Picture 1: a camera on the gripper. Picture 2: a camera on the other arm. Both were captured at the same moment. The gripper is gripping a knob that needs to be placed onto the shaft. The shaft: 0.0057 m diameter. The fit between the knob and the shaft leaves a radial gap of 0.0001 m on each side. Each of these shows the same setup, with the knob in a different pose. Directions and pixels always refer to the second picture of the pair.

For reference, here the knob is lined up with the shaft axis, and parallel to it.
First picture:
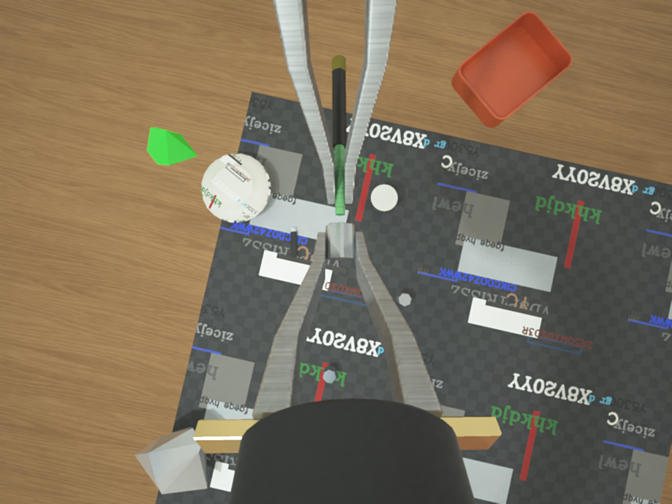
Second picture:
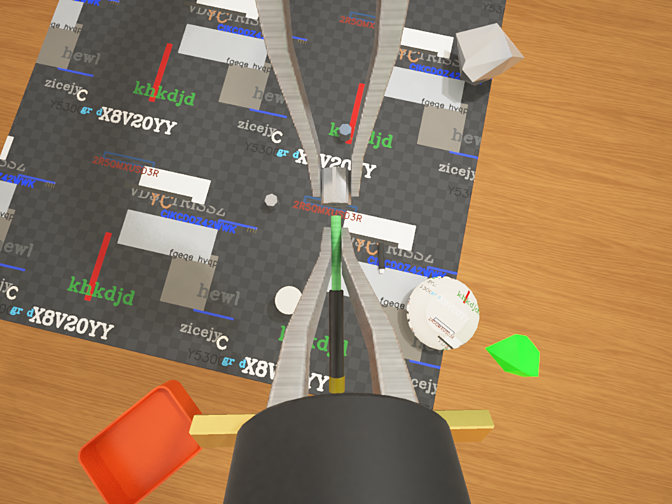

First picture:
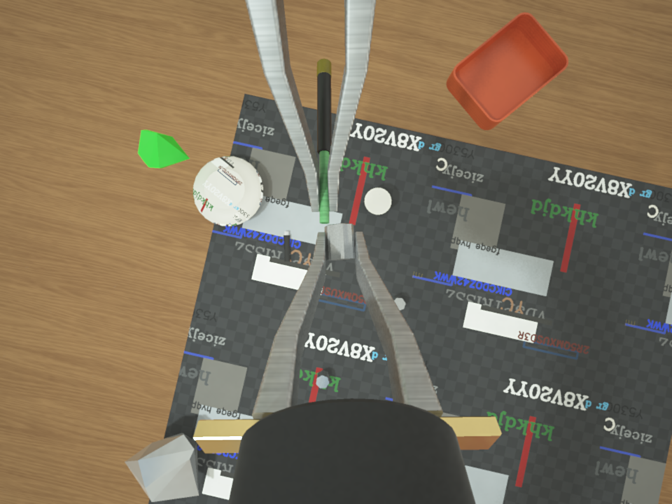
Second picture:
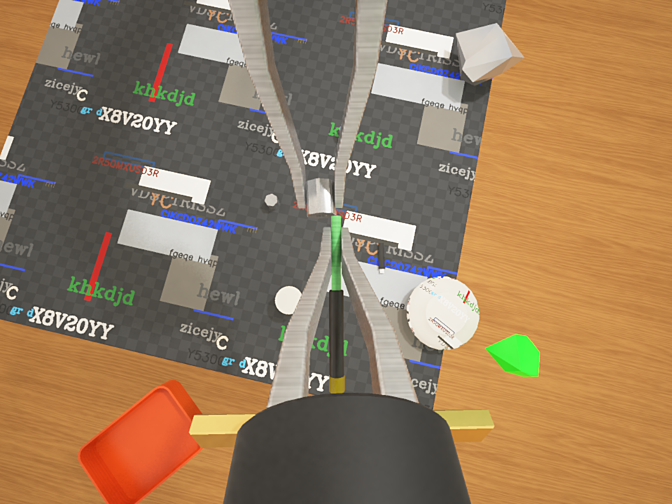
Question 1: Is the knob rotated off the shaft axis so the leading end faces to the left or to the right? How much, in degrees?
right, 3 degrees
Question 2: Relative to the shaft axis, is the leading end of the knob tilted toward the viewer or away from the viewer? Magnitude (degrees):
toward, 4 degrees
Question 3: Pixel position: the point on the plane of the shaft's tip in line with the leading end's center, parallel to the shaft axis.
[321, 217]

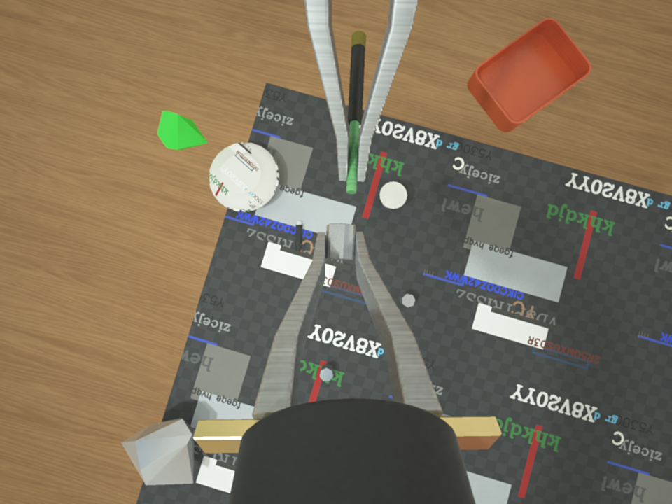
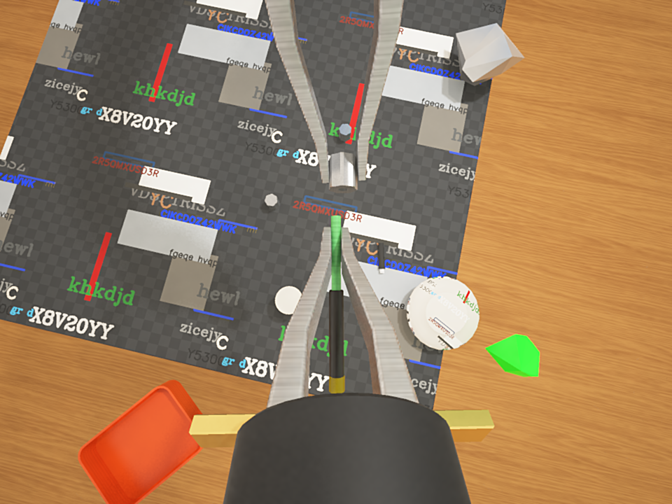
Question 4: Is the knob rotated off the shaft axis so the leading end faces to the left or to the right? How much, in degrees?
0 degrees
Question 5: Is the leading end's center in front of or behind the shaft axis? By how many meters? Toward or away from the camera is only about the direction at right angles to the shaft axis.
behind, 0.0091 m
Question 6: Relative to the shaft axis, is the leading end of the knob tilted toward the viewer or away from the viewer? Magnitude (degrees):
toward, 4 degrees
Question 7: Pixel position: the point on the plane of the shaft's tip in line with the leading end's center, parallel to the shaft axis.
[343, 218]
